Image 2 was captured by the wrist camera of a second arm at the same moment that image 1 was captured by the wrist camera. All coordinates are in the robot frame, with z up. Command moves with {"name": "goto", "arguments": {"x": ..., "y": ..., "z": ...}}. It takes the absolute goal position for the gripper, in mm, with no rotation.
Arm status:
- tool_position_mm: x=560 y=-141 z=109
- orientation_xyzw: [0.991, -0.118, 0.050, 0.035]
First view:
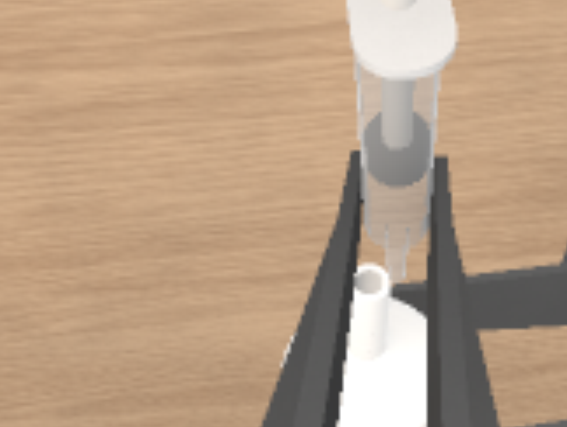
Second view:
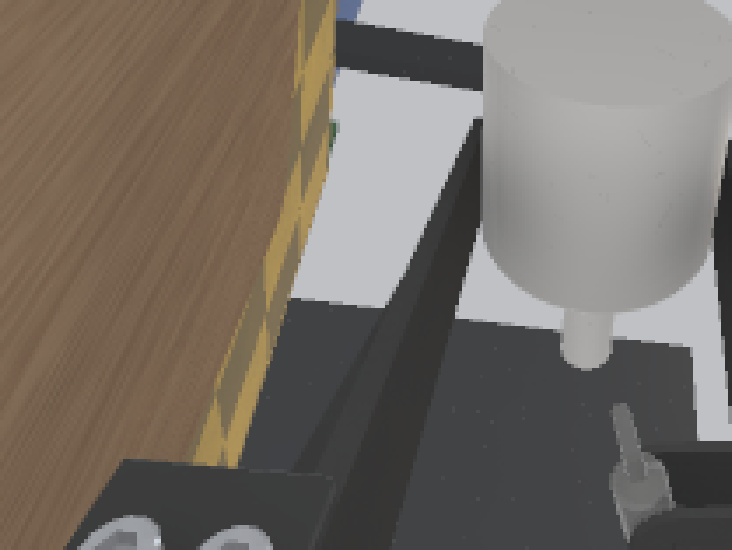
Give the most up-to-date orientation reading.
[0.991, -0.118, 0.050, 0.035]
